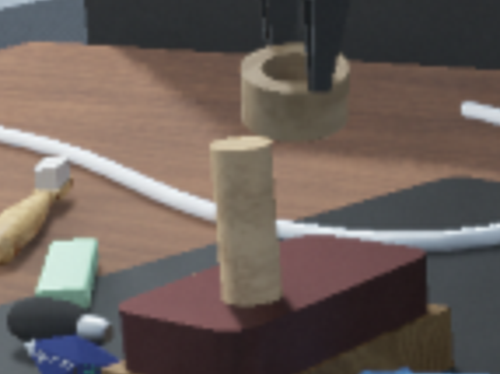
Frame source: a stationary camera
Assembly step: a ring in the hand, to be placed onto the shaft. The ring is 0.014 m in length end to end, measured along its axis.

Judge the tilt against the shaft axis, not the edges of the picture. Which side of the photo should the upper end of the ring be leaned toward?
The left.

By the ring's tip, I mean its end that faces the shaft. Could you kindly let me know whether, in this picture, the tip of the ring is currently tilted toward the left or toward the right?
The tip is tilted toward the left.

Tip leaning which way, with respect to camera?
Away from the camera.

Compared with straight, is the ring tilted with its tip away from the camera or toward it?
It's tilted with its tip away from the camera.

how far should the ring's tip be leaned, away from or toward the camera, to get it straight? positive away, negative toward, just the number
-17°

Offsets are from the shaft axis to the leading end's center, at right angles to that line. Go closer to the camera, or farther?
Farther.

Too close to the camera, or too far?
Too close.

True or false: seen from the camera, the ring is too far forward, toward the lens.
True

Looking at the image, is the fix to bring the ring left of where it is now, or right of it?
The fix is to bring it left.

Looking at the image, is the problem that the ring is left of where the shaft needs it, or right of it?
It's right of it.
